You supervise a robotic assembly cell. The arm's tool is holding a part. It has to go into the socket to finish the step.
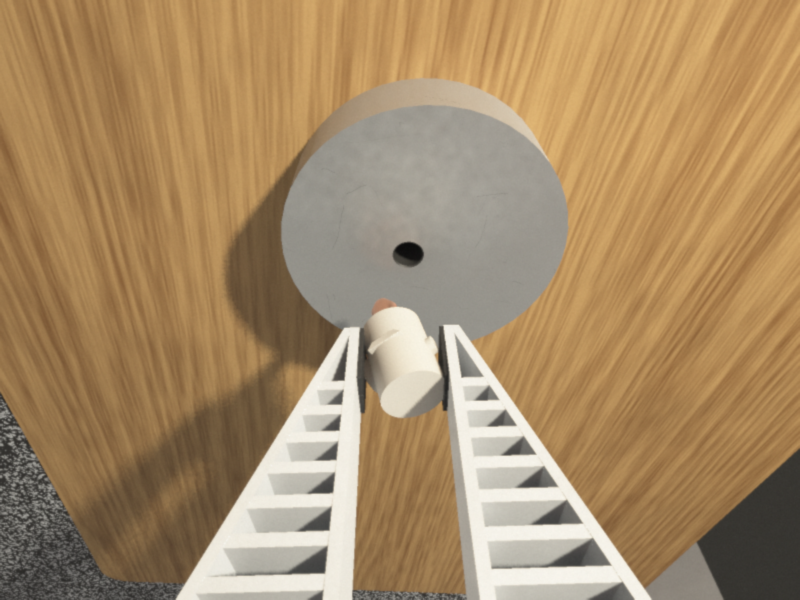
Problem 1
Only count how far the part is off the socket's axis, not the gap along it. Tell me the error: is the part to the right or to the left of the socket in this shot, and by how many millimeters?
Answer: To the left, 8.8 millimeters

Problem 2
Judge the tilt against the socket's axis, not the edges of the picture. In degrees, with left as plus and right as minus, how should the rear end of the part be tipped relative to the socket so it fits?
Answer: +13°

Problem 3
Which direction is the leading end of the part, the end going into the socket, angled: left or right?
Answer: left

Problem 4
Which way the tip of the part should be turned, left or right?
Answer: It should be turned to the right.

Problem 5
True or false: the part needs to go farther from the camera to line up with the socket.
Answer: False

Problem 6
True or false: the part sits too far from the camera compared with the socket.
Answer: True

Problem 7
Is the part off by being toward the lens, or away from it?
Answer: Away from the lens, 10.3 mm.
